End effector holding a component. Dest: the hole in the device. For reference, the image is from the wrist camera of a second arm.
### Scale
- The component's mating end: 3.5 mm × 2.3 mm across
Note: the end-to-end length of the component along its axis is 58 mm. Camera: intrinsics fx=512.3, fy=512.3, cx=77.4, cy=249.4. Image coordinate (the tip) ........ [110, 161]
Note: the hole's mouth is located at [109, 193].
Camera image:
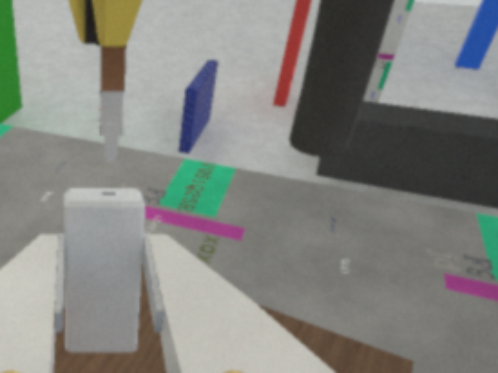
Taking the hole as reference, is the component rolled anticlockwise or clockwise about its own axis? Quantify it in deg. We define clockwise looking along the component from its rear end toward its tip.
Unclear from this view: probably between 8 degrees clockwise and 53 degrees anticlockwise. I'd look again from closer, or from another side.
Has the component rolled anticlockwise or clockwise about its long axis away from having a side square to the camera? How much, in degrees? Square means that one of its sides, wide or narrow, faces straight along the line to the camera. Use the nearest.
Can't tell exactly from this view: somewhere between 27 degrees clockwise and 34 degrees anticlockwise. A closer look or another angle would help.
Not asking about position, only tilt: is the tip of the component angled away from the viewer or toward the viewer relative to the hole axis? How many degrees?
0 degrees
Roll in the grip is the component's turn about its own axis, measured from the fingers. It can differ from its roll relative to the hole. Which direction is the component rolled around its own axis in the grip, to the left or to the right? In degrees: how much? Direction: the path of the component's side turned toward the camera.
Hard to tell from this view: probably between 51 degrees left and 10 degrees right. A closer look or another angle would help.
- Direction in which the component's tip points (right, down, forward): [0.00, 0.91, 0.41]
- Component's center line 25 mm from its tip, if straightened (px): [113, 56]
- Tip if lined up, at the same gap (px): [110, 161]
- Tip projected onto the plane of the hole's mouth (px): [109, 193]
